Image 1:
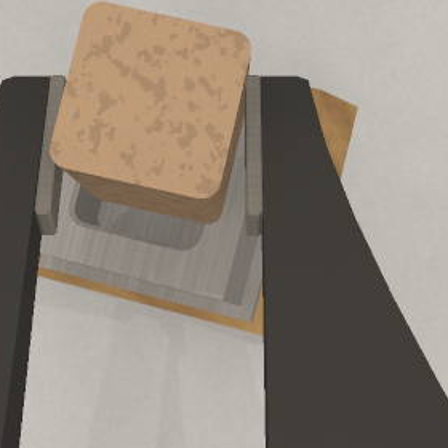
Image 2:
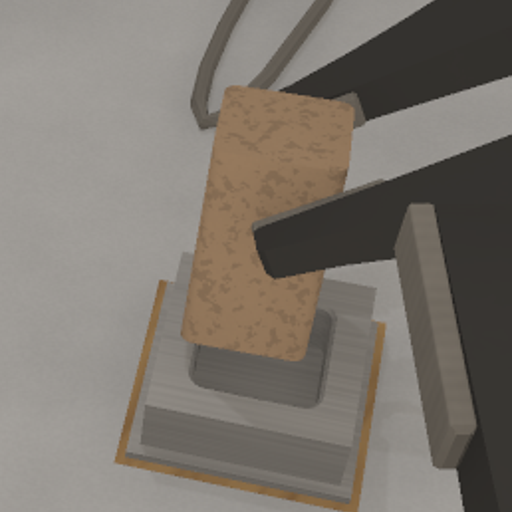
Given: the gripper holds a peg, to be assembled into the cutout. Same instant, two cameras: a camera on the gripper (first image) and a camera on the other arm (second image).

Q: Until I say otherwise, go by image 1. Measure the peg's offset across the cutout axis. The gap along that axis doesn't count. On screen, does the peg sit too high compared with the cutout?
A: Yes
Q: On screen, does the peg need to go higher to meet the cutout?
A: No
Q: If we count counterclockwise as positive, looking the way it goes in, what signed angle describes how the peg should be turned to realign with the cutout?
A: -2°
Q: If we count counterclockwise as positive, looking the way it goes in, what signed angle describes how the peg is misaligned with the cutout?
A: 2°
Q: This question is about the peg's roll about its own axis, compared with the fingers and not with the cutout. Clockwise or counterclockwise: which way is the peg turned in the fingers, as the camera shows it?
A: clockwise
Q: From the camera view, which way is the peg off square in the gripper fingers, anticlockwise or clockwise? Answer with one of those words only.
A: clockwise
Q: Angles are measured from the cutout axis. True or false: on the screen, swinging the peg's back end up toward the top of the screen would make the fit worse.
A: False
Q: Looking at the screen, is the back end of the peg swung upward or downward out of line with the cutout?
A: downward
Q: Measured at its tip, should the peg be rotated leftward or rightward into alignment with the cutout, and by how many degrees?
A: Rightward, 14°
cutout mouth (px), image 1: [148, 168]
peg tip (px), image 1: [168, 146]
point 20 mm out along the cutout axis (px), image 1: [100, 139]
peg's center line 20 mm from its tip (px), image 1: [159, 122]
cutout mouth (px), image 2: [263, 345]
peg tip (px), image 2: [247, 314]
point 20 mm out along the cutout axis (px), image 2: [279, 267]
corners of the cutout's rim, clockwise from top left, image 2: [212, 285], [334, 309], [317, 408], [190, 382]
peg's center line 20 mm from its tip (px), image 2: [267, 213]
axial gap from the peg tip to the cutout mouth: 3 mm
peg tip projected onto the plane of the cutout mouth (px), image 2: [245, 325]
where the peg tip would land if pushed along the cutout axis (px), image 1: [173, 150]
